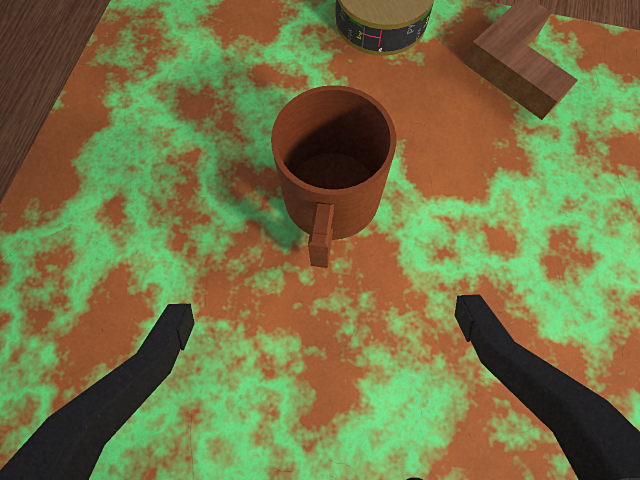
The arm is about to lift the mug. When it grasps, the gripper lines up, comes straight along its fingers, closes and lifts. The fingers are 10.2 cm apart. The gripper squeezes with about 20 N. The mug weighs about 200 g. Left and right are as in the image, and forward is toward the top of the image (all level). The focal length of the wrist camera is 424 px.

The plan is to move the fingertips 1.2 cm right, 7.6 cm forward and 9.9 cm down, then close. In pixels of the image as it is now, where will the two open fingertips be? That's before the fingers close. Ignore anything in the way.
[265, 221] and [419, 216]

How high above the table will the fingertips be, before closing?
4.7 cm

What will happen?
It's held firmly, and lifts cleanly.

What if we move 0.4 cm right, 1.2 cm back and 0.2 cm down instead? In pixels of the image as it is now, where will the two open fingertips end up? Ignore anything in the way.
[201, 347] and [466, 339]

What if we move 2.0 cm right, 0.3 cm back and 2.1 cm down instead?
[251, 328] and [488, 321]
